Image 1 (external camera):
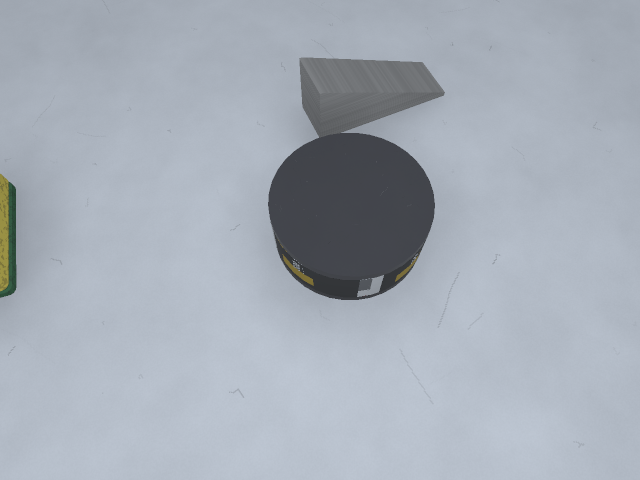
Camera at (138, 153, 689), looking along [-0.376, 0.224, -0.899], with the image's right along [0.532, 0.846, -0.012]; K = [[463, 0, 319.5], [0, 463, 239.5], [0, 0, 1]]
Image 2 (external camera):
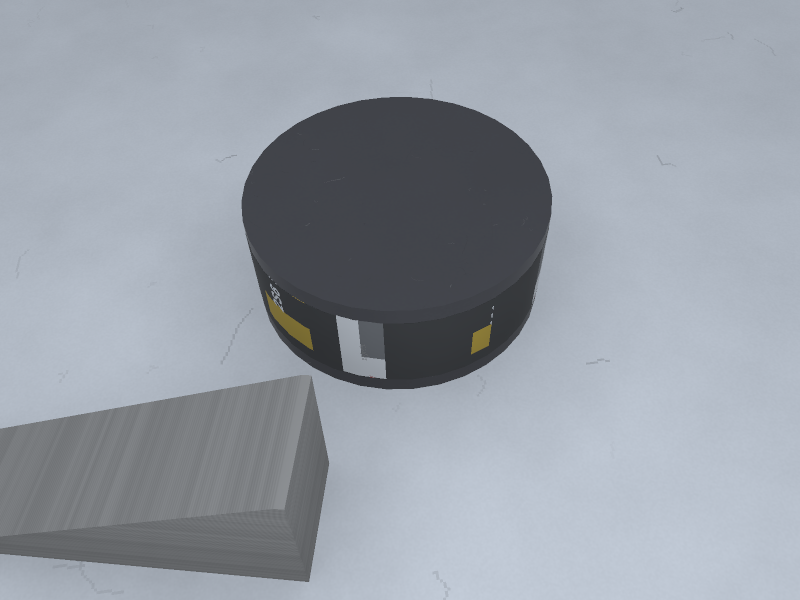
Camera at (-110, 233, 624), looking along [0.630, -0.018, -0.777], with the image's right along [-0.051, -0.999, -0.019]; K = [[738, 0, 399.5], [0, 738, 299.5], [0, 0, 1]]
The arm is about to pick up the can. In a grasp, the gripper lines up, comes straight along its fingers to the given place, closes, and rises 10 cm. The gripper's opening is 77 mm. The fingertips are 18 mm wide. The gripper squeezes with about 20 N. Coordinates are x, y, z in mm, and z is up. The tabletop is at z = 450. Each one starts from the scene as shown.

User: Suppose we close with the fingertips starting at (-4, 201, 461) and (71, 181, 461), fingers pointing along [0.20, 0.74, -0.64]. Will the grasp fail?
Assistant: Yes

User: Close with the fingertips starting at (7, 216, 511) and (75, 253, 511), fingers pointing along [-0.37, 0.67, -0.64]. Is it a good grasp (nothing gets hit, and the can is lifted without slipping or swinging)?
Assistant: No
